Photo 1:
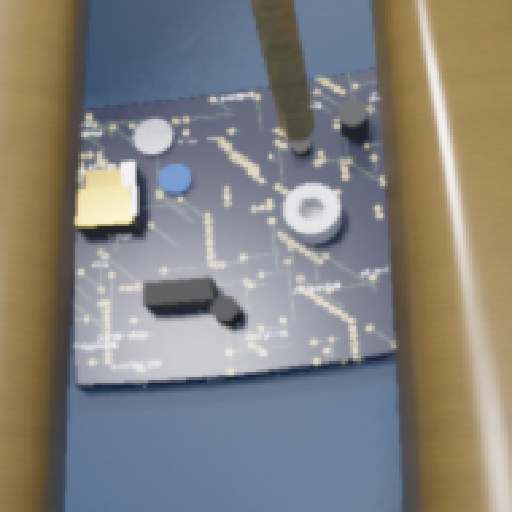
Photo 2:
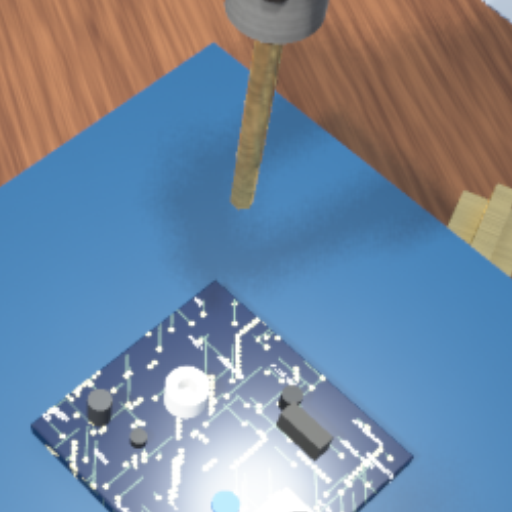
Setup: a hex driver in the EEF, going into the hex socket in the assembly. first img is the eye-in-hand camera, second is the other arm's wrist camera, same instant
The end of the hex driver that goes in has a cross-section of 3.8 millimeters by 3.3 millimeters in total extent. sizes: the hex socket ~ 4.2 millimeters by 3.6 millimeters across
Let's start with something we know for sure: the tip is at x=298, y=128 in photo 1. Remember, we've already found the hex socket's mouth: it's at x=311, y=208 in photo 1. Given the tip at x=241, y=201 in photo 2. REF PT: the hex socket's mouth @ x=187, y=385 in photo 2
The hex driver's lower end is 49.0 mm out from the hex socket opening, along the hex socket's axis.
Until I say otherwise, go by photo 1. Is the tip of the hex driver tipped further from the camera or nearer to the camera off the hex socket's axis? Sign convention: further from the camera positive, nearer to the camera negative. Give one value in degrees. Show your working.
Tip at x=298, y=128
20 mm back along its center line: x=281, y=45
If it were straight, that would be at x=277, y=47
The difference has a component of 1.1 px further from the camera
At about 8.85 px/mm, that's 1.1 / 8.85 = 0.1 mm
Its upper end leans asin(0.1 / 20) = 0° that way
So: 0
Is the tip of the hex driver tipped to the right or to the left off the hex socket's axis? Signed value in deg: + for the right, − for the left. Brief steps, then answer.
Tip at x=298, y=128
20 mm back along its center line: x=281, y=45
If it were straight, that would be at x=277, y=47
The difference has a component of 4.3 px to the right
At about 10.58 px/mm, that's 4.3 / 10.58 = 0.4 mm
Its upper end leans asin(0.4 / 20) = 1° that way, so its tip points to the left
So: -1
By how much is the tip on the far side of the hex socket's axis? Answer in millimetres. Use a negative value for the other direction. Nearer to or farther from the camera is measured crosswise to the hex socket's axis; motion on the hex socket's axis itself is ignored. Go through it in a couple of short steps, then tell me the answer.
Photo 1: tip at x=298, y=128, hex socket at x=311, y=208
Photo 2: tip at x=241, y=201, hex socket at x=187, y=385
Let g be the gap along the axis, d the offset away from photo 1's camera, and s the offset to the right in photo 1
s ≈ 1.0 mm
In photo 1 it looks 9.3 mm out along the axis: 0.34 g + 0.94 d - 0.01 s = 9.3
In photo 2 it looks 30.1 mm out along the axis: 0.48 g - 0.75 d + 0.44 s = 30.1
Solving: g = 49.4 mm, d = -8.0 mm
So: -8.0
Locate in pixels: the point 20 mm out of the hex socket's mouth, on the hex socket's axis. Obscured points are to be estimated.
x=298, y=162
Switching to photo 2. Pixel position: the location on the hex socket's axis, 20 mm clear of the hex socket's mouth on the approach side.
x=197, y=332
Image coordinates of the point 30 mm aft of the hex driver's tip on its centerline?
x=265, y=61
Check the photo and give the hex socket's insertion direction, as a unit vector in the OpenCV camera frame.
[-0.04, 0.47, 0.88]
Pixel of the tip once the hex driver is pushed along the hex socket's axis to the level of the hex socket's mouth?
x=209, y=356
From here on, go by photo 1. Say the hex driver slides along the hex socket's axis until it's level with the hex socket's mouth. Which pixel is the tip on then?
x=329, y=252
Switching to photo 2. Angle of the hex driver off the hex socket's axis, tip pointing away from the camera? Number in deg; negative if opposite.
0
